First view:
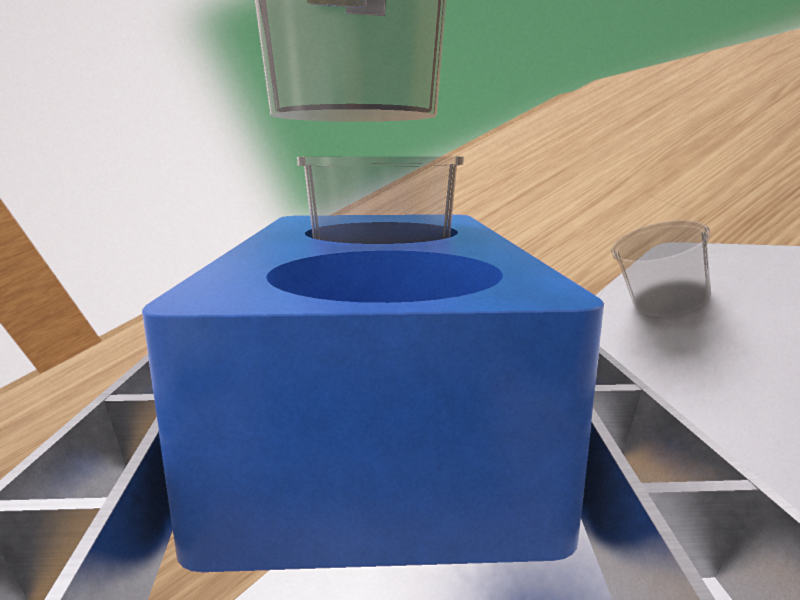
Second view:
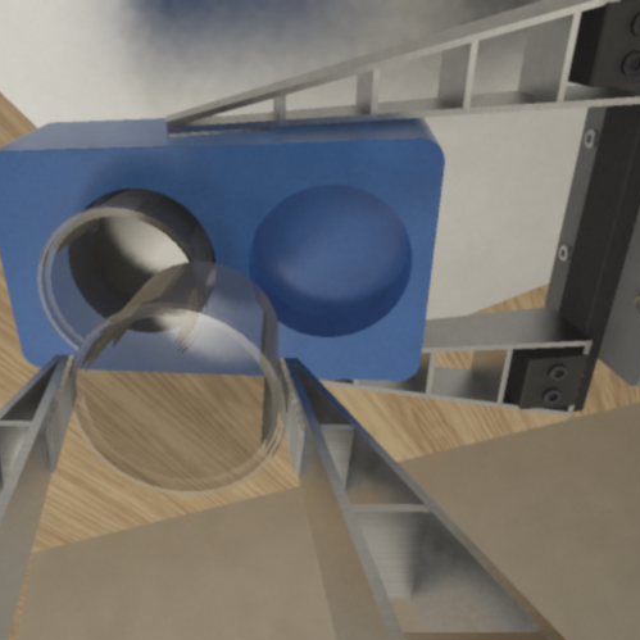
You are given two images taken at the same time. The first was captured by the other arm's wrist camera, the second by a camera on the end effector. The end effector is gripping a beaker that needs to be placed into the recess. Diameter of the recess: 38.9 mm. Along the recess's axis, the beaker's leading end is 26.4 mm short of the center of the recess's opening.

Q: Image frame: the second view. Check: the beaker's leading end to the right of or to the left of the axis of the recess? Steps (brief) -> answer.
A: Leading end at [203, 332], recess at [328, 265]
Gap along the axis ≈ 26.4 mm
Pushed straight in, it lands at [221, 285]
Its miss has a component of 99.7 px left
Scale that way ≈ 4.05 px/mm
Offset = 99.7 / 4.05 = 24.6 mm
Final answer: left

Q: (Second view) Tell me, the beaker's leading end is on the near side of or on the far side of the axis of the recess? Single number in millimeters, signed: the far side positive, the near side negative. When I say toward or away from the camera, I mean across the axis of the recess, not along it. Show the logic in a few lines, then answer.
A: The second view: leading end at [203, 332], recess at [328, 265]
The first view: leading end at [354, 116], recess at [385, 271]
Let g be the gap along the axis, d the offset away from the second view's camera, and s the offset to the right in the second view
s ≈ -24.6 mm
In the second view it looks 14.8 mm out along the axis: 0.36 g + 0.91 d + 0.19 s = 14.8
In the first view it looks 31.4 mm out along the axis: 0.98 g + 0.04 d - 0.21 s = 31.4
Solving: g = 26.3 mm, d = 11.0 mm
Final answer: 11.0
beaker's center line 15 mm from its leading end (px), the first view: [352, 35]
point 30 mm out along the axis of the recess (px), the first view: [383, 78]
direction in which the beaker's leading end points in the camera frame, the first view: [0.00, 0.96, 0.27]
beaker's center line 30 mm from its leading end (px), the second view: [174, 407]
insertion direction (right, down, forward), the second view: [0.18, -0.52, 0.84]
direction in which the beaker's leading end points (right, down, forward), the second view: [0.18, -0.52, 0.84]
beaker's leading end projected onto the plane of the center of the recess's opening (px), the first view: [357, 245]
